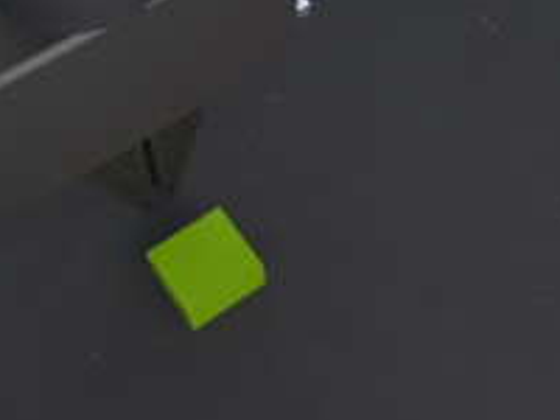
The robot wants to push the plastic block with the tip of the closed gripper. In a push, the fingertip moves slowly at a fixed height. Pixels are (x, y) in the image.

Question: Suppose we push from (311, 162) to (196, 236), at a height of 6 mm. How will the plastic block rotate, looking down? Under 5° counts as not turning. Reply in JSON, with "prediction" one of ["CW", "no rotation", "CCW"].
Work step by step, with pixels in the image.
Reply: In the image, it goes mostly left.
The center of mass is at (206, 268).
The push's line passes above the center of mass.
Pushing left, above the center of mass, turns it counterclockwise.
Answer: {"prediction": "CCW"}
